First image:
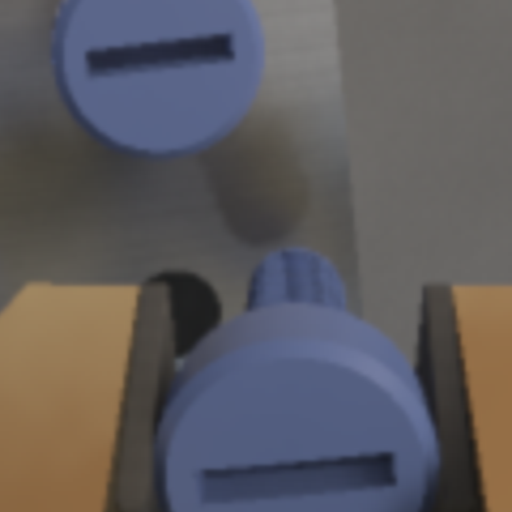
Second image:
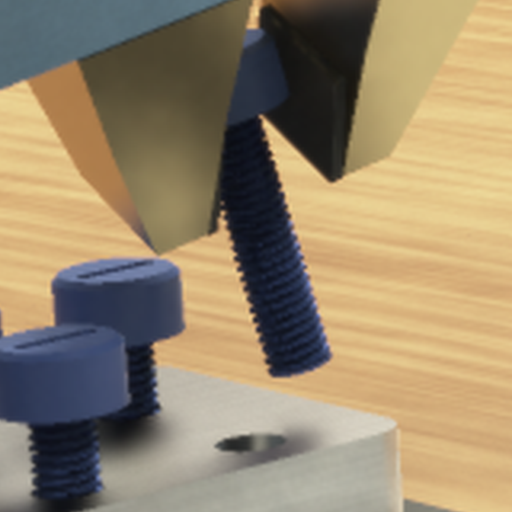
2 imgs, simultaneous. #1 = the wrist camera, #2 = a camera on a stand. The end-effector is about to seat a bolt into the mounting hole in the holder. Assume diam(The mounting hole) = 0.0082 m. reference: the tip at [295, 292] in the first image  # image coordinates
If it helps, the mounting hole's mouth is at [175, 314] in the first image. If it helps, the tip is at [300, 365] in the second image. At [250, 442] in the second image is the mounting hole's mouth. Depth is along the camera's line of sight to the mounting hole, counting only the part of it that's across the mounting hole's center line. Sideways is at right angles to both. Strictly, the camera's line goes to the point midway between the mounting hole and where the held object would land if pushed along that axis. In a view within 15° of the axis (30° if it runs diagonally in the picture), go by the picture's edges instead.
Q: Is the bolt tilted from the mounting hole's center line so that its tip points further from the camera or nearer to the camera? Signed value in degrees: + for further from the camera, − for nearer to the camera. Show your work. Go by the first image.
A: Tip at [295, 292]
30 mm back along its center line: [295, 417]
If it were straight, that would be at [395, 437]
The difference has a component of 58.6 px nearer to the camera
At about 14.6 px/mm, that's 58.6 / 14.6 = 4.0 mm
Its back end leans asin(4.0 / 30) = 8° that way, so its tip points further from the camera
Answer: 8

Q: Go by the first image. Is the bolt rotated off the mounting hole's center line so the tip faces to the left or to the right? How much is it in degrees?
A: Right, 9°

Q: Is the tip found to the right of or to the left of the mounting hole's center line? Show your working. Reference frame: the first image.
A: Tip at [295, 292], mounting hole at [175, 314]
Gap along the axis ≈ 6.8 mm
Pushed straight in, it lands at [280, 270]
Its miss has a component of 113.7 px to the right
Scale that way ≈ 11.37 px/mm
Offset = 113.7 / 11.37 = 10.0 mm
Answer: Right
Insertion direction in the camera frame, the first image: [-0.20, -0.09, 0.98]
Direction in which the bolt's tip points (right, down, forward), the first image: [0.00, -0.03, 1.00]
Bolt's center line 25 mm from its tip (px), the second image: [241, 166]
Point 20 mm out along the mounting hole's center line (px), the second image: [237, 273]
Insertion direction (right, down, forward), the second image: [0.05, 0.99, 0.15]
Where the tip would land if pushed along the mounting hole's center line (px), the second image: [304, 422]

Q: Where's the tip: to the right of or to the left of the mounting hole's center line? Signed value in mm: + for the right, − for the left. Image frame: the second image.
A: 6.4

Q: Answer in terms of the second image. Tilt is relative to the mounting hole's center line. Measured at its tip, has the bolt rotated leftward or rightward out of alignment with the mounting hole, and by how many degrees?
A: Rightward, 12°
